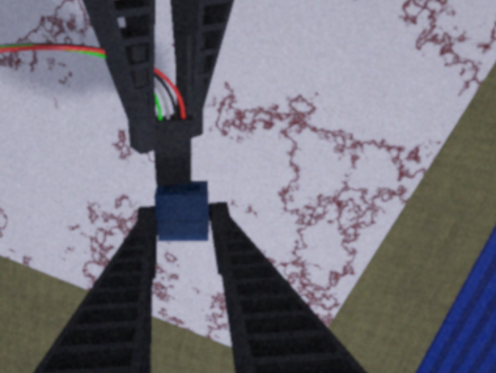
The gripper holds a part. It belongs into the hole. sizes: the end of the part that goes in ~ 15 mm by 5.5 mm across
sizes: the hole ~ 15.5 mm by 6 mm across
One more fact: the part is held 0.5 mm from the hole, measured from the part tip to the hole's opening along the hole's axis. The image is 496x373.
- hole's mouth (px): (181, 187)
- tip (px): (173, 182)
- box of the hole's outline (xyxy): [162, 183, 200, 191]
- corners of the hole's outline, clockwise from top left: (163, 184), (200, 183), (199, 191), (162, 191)
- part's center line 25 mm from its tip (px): (172, 127)
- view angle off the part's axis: 59°
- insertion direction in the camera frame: [0.04, 0.83, 0.56]
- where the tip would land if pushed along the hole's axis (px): (173, 183)

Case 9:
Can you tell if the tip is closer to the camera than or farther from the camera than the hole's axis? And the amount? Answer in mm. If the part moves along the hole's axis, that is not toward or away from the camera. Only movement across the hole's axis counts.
farther, 4.2 mm

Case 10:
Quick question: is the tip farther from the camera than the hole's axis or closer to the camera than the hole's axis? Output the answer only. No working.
farther

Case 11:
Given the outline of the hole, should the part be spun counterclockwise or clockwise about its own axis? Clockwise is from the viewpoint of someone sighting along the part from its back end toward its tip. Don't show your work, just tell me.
clockwise

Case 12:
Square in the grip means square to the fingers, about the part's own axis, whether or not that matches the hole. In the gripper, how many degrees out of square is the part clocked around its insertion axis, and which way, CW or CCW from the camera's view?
28° CW

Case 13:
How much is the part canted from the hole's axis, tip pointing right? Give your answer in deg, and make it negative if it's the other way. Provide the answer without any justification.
-3

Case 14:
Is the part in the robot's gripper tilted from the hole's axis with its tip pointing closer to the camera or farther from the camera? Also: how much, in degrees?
0°
